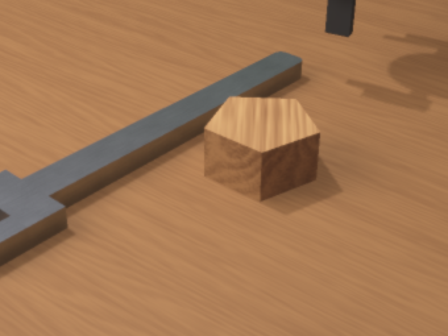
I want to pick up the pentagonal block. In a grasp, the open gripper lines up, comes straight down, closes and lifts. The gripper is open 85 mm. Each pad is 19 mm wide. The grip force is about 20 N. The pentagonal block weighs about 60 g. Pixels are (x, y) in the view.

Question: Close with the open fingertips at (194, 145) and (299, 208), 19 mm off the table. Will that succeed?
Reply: No.
